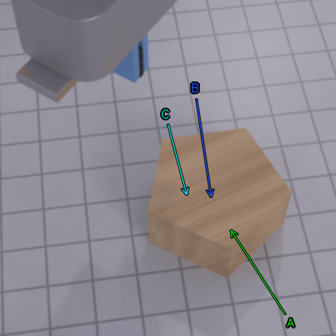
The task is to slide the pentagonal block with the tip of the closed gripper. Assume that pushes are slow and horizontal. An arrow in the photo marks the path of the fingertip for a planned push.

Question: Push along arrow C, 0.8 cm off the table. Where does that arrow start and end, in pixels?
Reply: From (168, 124) to (186, 194)

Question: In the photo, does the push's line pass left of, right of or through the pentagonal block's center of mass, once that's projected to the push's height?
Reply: Left of it

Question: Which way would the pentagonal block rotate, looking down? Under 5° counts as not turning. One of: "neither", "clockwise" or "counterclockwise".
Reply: counterclockwise
